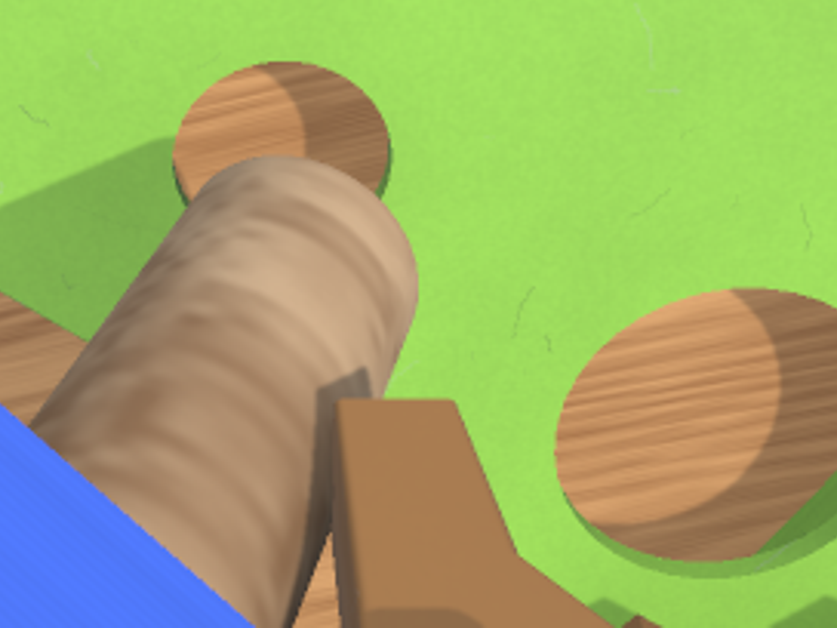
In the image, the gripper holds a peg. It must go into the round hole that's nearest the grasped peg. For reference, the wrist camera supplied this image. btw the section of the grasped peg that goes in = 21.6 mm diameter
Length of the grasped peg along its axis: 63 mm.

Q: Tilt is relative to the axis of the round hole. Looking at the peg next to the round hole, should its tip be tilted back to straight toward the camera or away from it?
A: Its tip should be tilted back toward the camera.

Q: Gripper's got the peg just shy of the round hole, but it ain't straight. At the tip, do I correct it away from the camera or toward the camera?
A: Toward

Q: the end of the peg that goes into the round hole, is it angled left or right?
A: right

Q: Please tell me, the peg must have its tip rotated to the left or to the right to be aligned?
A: To the left.

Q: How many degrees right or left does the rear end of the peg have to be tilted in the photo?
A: 21° right.
